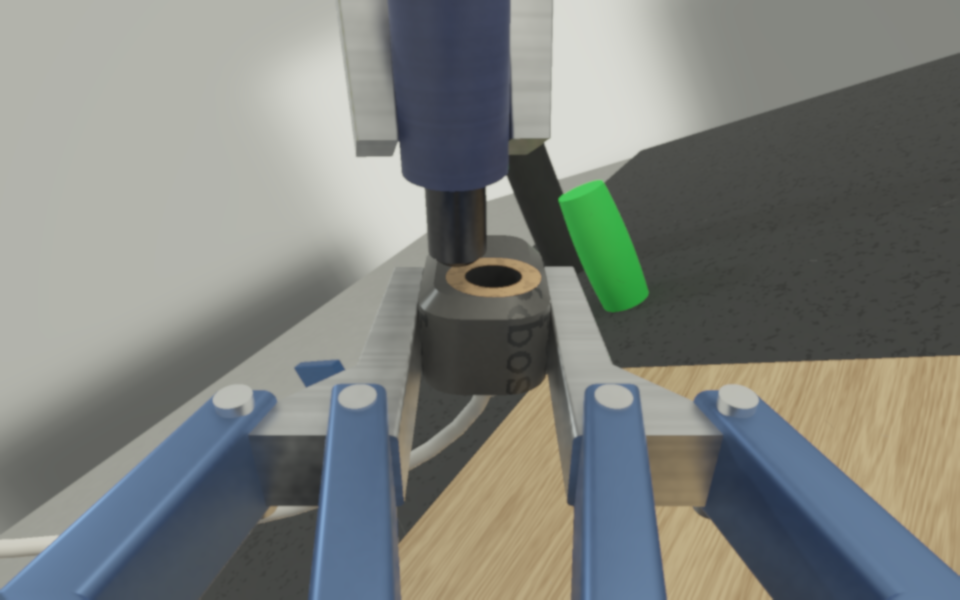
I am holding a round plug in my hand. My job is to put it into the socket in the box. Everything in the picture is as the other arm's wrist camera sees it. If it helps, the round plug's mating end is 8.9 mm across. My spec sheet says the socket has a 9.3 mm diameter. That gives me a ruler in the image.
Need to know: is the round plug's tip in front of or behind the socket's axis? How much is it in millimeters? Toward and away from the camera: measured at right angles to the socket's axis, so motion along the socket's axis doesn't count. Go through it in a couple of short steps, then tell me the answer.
Tip at x=457, y=257, socket at x=493, y=276
Gap along the axis ≈ 4.7 mm
Pushed straight in, it lands at x=458, y=284
Its miss has a component of 8.6 px toward the viewer
Scale that way ≈ 2.64 px/mm
Offset = 8.6 / 2.64 = 3.3 mm
=> 3.3 mm in front

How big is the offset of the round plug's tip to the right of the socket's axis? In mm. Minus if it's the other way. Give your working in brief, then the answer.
Tip at x=457, y=257, socket at x=493, y=276
Gap along the axis ≈ 4.7 mm
Pushed straight in, it lands at x=458, y=284
Its miss has a component of 35.3 px to the left
Scale that way ≈ 6.35 px/mm
Offset = 35.3 / 6.35 = 5.6 mm
=> -5.6

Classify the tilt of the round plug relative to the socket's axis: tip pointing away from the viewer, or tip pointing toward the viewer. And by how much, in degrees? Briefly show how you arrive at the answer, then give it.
Tip at x=457, y=257
30 mm back along its center line: x=451, y=49
If it were straight, that would be at x=454, y=45
The difference has a component of 2.6 px toward the viewer
At about 0.73 px/mm, that's 2.6 / 0.73 = 3.6 mm
Its back end leans asin(3.6 / 30) = 7° that way, so its tip points away from the viewer
=> 7° away
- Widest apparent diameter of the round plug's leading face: 41 px
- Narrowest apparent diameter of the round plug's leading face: 20 px
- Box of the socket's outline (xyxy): [464, 264, 522, 288]
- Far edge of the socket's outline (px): x=492, y=264
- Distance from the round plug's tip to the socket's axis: 6.4 mm
